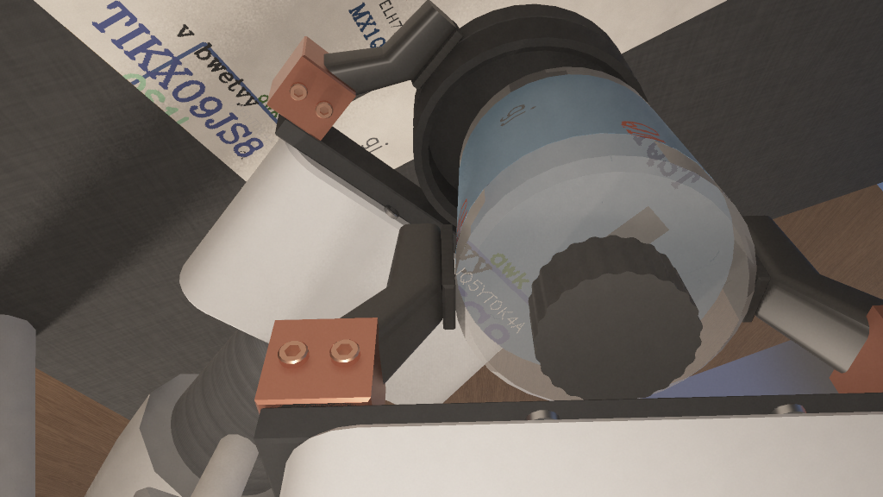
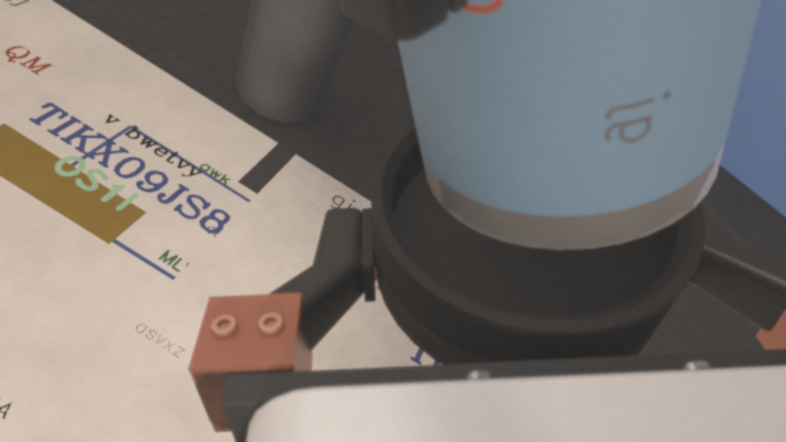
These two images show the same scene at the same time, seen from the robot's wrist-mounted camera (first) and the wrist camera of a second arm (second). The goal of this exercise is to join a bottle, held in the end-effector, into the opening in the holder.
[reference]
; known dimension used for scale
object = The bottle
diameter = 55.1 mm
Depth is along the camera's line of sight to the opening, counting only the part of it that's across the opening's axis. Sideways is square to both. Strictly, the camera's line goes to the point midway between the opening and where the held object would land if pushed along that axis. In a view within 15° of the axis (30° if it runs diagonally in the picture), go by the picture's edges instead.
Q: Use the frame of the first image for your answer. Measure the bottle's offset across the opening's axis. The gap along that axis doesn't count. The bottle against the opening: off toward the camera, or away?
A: away
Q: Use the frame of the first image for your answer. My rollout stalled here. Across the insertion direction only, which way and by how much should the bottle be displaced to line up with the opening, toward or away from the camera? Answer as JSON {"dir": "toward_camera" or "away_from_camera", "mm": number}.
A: {"dir": "toward_camera", "mm": 3.3}
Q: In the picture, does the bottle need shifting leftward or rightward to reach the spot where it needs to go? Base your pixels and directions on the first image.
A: It needs shifting leftward.
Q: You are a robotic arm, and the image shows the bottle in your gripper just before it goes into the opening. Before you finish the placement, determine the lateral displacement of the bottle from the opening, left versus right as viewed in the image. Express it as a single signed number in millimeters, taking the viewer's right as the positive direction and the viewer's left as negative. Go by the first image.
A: +6.2 mm
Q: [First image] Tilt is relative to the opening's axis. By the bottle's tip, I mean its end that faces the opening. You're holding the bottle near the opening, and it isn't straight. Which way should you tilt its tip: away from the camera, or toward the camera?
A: toward
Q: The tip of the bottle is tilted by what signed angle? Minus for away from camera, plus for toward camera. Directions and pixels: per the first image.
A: -12°
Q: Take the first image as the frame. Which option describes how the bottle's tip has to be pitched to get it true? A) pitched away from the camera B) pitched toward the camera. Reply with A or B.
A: B
